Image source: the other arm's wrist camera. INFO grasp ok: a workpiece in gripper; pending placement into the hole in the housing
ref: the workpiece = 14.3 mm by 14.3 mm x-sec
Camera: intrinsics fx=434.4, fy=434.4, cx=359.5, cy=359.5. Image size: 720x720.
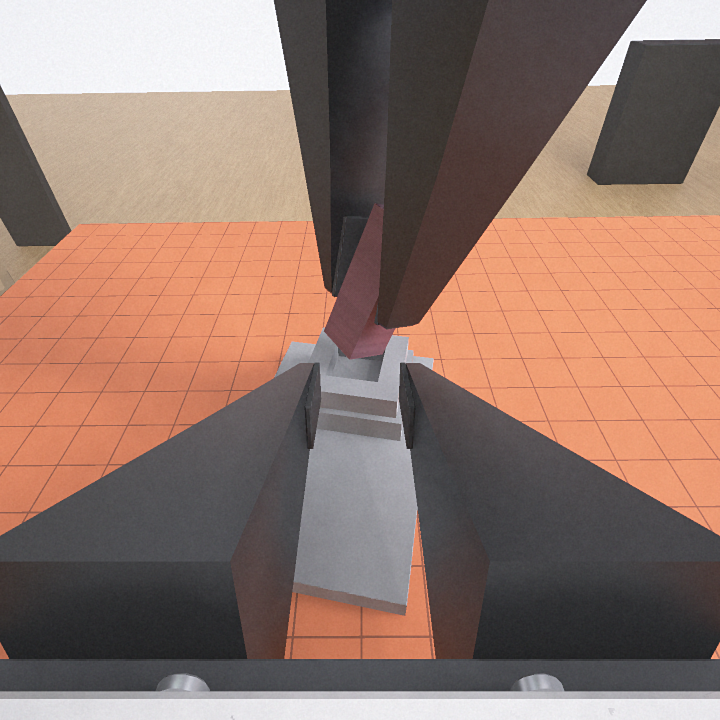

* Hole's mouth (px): (356, 360)
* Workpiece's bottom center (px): (353, 343)
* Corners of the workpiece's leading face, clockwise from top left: (323, 331), (356, 328), (382, 354), (349, 360)
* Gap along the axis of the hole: 7 mm
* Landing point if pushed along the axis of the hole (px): (353, 360)
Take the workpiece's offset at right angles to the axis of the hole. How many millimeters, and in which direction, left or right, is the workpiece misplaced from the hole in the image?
1 mm, left
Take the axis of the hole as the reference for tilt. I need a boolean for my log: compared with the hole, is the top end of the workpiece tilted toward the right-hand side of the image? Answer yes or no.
yes
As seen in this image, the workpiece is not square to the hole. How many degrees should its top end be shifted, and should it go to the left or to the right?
22 degrees, to the left
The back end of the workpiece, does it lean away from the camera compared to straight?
Yes
